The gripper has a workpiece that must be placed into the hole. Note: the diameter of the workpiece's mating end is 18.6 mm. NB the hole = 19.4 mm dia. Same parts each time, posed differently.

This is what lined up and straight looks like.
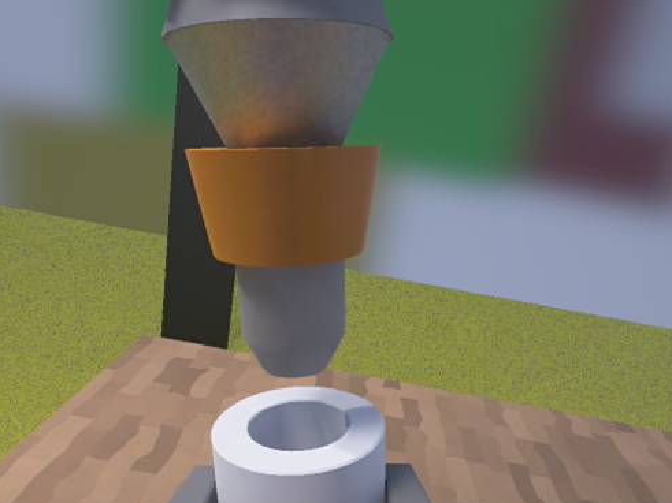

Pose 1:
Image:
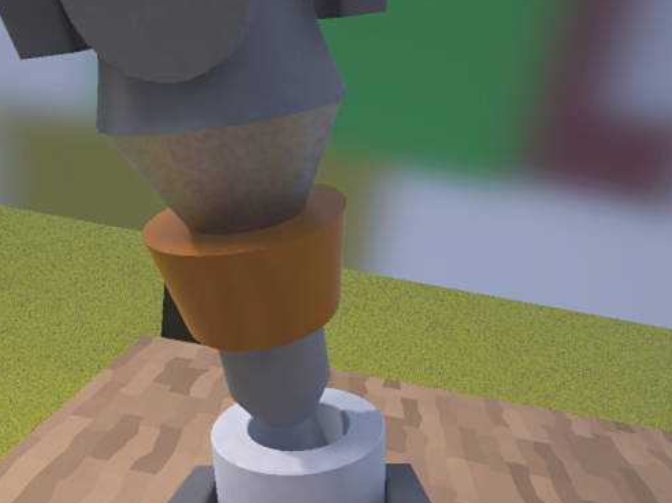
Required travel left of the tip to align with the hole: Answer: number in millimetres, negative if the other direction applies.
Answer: -2.4
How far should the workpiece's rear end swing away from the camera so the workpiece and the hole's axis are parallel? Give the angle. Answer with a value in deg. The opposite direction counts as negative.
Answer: 11
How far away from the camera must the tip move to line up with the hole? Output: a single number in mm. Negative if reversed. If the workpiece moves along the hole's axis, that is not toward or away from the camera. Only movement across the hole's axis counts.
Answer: 0.2
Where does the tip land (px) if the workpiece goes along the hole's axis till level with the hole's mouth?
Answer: (286,424)
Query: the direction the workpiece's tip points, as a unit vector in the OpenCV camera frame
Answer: [0.11, 0.86, 0.50]
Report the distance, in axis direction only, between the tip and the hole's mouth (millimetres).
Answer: 3.8 mm

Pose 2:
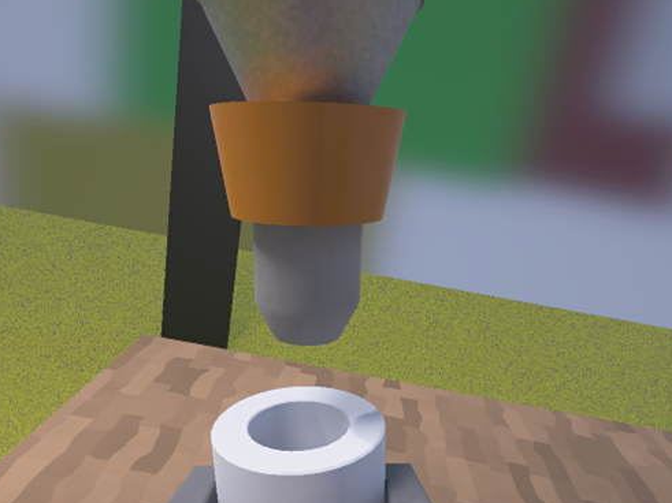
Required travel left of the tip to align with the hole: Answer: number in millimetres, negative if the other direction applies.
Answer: 2.3
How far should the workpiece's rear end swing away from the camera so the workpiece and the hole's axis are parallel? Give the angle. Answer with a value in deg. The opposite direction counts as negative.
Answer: -1
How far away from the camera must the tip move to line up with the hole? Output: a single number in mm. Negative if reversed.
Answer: -0.4
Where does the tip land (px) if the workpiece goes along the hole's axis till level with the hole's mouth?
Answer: (310,421)
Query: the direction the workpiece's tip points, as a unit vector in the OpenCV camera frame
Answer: [-0.02, 0.95, 0.30]
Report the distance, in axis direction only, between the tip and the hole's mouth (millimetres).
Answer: 17.7 mm

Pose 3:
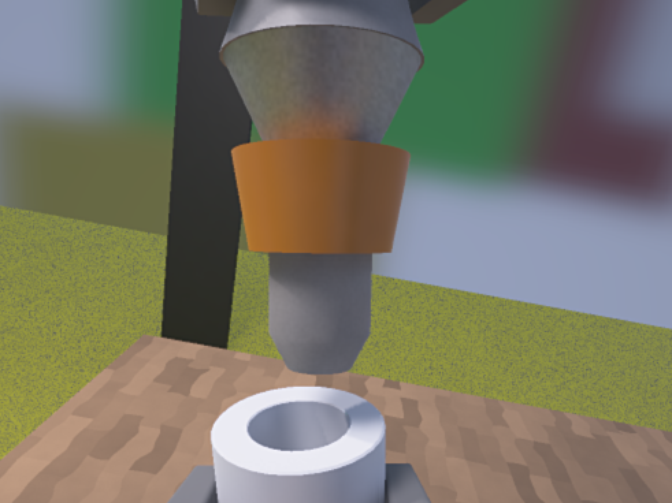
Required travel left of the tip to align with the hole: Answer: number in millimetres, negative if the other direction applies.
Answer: 4.3
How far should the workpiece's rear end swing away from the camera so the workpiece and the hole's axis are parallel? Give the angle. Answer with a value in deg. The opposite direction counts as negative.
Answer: -10
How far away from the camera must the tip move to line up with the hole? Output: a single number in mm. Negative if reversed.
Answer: -0.9
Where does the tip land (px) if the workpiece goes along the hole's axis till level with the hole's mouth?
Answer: (321,419)
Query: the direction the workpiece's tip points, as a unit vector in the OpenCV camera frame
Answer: [-0.01, 0.99, 0.16]
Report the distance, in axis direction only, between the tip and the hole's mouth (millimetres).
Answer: 11.1 mm

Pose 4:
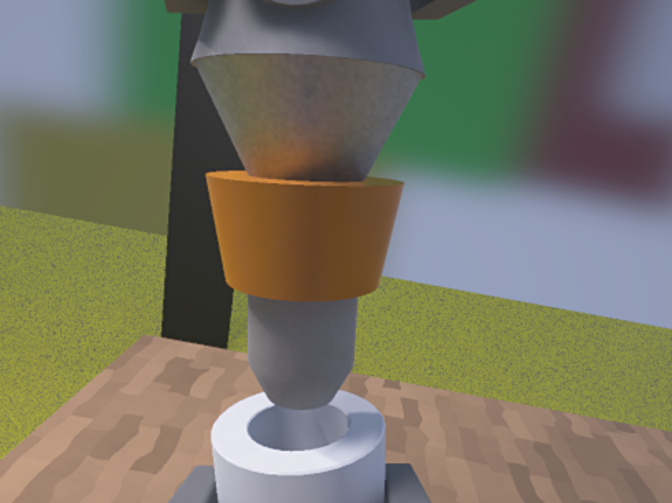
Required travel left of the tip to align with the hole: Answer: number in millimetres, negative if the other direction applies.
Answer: 0.5
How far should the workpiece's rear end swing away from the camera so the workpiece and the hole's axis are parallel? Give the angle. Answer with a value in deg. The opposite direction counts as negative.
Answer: 0
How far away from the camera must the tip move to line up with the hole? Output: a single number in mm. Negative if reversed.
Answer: 3.4
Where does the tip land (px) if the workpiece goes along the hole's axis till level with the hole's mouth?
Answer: (302,431)
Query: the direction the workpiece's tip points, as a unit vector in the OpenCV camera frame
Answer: [-0.05, 0.95, 0.31]
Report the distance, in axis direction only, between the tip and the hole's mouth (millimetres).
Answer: 7.6 mm
